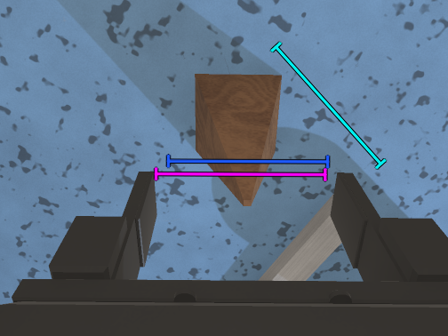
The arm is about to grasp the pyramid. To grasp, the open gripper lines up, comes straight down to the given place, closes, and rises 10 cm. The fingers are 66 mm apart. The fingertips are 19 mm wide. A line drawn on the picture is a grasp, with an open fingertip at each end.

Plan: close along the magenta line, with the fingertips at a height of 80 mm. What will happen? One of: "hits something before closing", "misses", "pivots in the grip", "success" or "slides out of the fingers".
success
